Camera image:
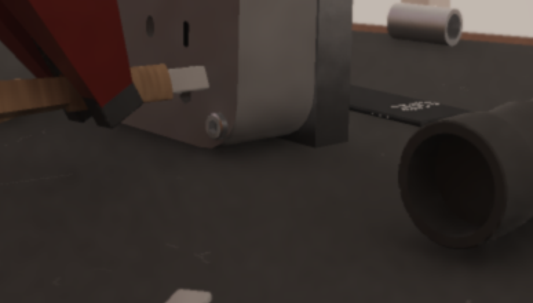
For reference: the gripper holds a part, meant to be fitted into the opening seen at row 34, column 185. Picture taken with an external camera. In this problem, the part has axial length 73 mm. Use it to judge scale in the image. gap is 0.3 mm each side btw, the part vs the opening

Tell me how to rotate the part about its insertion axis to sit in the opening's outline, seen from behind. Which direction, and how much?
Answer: Clockwise, 28 degrees
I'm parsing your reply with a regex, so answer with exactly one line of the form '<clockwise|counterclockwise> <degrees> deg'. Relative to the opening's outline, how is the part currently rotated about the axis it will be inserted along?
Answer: counterclockwise 28 deg
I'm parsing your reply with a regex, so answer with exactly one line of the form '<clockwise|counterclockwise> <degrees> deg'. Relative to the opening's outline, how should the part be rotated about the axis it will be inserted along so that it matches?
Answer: clockwise 28 deg
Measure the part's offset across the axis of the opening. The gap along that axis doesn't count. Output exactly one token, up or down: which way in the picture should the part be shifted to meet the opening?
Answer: up
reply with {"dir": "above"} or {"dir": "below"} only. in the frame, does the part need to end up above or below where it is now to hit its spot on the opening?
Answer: {"dir": "above"}
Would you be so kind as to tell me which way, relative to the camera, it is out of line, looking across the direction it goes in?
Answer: Toward the camera
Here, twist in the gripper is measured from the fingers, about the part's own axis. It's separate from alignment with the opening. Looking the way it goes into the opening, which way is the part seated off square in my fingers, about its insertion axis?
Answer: Counterclockwise
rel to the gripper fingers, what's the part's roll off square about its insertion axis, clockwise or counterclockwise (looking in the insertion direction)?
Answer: counterclockwise
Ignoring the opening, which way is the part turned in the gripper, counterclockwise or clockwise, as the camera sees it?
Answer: It's turned counterclockwise in the gripper.
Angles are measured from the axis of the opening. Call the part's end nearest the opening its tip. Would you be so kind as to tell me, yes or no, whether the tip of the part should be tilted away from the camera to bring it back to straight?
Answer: Yes
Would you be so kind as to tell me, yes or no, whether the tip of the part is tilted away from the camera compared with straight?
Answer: No
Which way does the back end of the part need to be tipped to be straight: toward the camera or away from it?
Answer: The back end needs to be tipped toward the camera.
